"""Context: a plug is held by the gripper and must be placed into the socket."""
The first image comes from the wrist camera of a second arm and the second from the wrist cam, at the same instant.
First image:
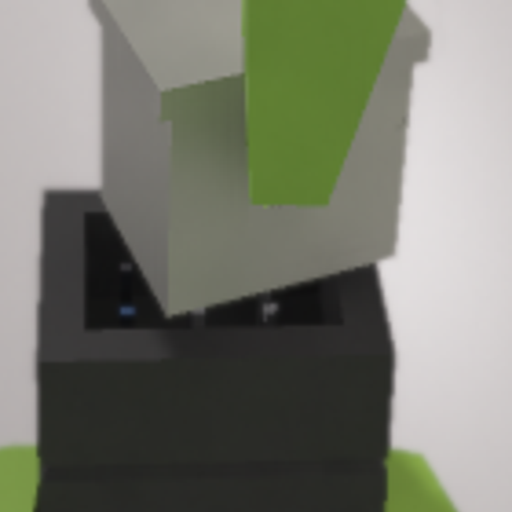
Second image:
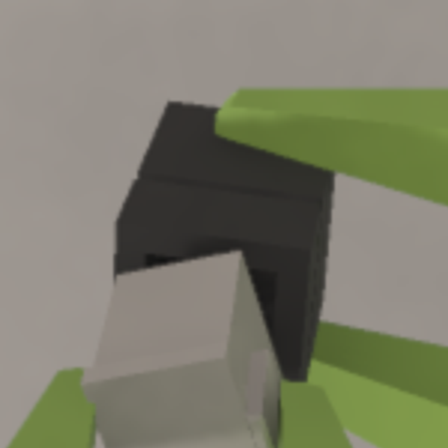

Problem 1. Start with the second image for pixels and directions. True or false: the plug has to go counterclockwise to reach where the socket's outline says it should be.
False.
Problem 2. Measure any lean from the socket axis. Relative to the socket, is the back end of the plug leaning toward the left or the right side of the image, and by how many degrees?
Toward the right side, 5 degrees
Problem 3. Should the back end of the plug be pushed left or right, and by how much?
Left, 5°
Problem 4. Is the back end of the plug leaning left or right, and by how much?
Right, 5°
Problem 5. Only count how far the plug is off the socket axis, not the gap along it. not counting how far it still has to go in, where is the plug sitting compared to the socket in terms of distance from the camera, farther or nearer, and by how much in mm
nearer, 2 mm
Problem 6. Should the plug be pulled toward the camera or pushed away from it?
pushed
